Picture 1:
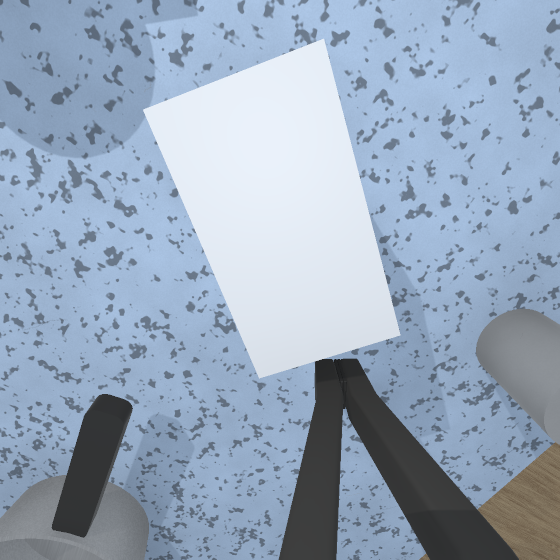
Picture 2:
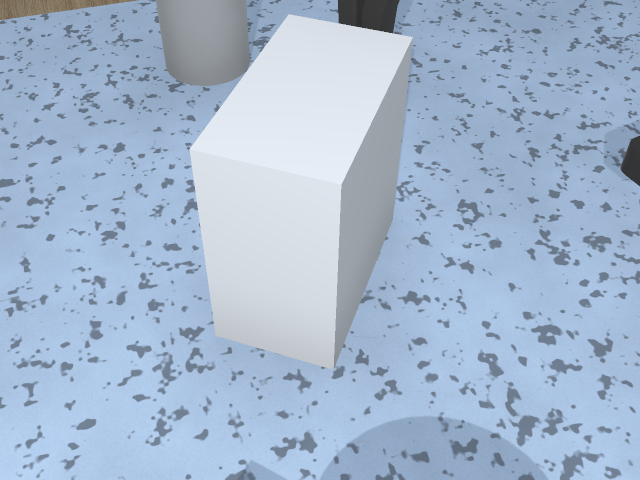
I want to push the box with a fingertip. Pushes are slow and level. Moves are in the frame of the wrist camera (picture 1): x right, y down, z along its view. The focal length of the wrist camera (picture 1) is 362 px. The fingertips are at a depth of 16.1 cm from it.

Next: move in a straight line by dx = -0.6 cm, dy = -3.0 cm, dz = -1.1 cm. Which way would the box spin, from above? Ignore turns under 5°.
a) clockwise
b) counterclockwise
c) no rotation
c

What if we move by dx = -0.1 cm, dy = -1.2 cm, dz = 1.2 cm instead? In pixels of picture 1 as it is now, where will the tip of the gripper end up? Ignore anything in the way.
(330, 341)

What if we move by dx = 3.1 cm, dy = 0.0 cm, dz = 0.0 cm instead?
(405, 372)

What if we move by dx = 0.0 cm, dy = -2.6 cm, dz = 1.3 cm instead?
(332, 311)

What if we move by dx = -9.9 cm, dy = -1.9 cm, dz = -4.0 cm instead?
(60, 344)
